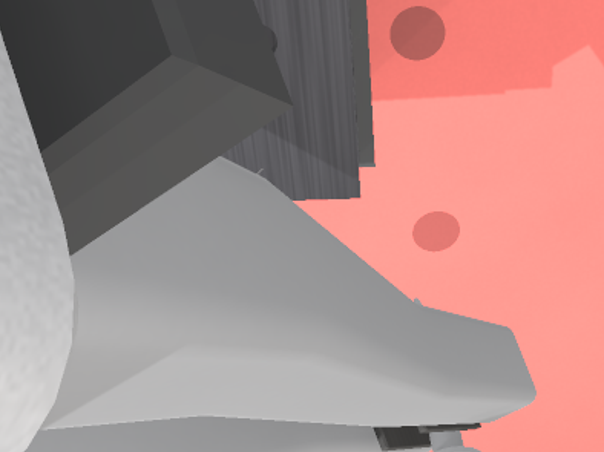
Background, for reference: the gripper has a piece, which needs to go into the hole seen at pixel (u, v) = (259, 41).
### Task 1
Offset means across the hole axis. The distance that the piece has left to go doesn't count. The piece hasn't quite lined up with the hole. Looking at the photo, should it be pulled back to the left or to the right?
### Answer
It should be pulled back to the left.
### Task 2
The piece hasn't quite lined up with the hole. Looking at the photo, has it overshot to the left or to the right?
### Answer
It has overshot to the right.
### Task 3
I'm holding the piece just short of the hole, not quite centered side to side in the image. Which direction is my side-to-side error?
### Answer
Rightward.
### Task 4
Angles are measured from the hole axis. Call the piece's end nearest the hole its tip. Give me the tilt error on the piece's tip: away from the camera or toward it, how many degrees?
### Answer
Toward the camera, 8°
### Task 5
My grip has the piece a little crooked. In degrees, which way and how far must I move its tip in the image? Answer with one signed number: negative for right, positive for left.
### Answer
-6°
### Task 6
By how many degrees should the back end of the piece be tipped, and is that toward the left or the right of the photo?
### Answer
6°, toward the left.
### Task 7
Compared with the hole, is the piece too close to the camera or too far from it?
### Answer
Too far
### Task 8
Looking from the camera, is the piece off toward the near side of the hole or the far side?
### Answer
Far side
